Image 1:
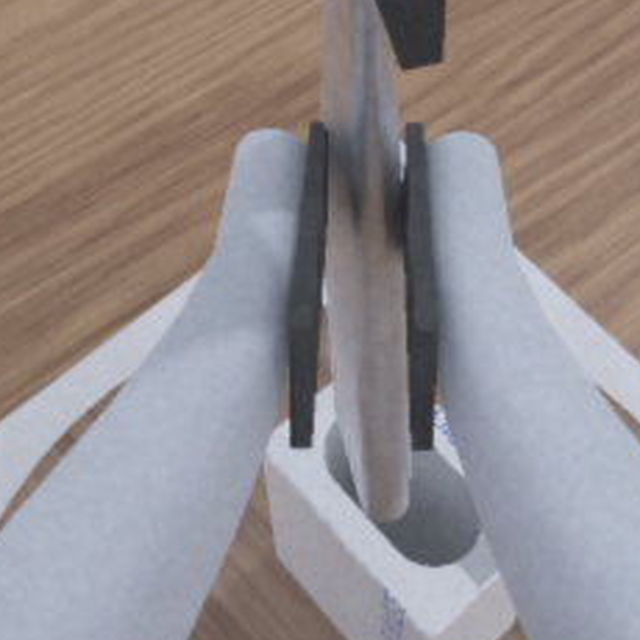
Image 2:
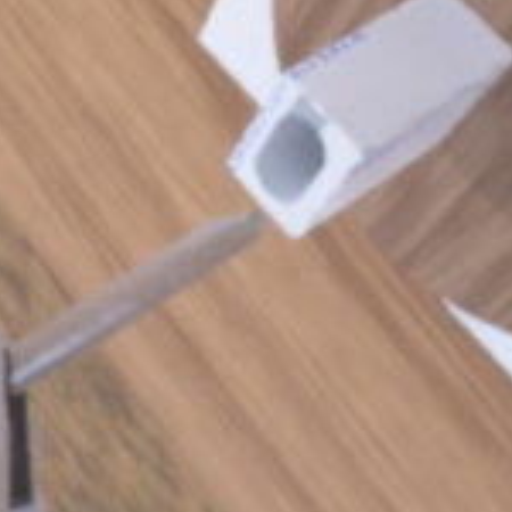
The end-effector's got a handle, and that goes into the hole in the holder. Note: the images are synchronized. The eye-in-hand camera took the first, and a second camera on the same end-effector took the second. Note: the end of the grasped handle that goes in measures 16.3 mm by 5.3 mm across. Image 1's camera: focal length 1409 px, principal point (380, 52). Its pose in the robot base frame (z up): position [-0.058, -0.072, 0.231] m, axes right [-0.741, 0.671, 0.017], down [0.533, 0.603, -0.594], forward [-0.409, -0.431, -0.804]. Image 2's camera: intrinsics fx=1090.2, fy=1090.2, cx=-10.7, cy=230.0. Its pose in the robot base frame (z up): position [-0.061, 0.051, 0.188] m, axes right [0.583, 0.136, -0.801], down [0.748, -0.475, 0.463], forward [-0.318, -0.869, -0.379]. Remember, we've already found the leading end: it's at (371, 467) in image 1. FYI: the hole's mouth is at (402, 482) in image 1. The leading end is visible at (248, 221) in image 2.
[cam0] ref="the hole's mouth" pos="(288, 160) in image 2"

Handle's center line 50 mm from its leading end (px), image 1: (364, 227)
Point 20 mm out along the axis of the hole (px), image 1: (407, 420)
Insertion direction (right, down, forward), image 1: [-0.02, 0.59, 0.80]
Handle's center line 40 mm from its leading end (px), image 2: (72, 333)
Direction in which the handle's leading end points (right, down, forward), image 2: [0.82, -0.48, 0.32]
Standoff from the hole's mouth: 15.7 mm
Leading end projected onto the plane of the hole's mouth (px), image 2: (308, 182)
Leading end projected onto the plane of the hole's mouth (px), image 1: (369, 513)
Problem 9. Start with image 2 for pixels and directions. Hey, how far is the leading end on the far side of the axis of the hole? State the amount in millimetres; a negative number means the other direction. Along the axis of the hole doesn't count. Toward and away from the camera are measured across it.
-1.4
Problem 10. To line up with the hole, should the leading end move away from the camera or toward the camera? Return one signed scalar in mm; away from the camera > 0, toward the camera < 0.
+1.4
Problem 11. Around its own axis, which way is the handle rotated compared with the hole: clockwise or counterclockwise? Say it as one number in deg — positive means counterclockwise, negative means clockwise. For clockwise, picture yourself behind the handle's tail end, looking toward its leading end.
-26
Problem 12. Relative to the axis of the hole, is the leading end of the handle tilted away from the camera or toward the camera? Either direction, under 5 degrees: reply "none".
none
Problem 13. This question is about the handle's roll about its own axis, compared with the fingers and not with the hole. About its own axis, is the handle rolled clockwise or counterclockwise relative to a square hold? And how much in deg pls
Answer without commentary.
Counterclockwise, 16 degrees
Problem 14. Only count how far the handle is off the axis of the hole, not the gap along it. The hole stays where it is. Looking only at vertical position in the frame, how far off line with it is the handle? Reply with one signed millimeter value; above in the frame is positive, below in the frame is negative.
-5.3 mm
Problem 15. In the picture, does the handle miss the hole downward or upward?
It misses downward in the picture.
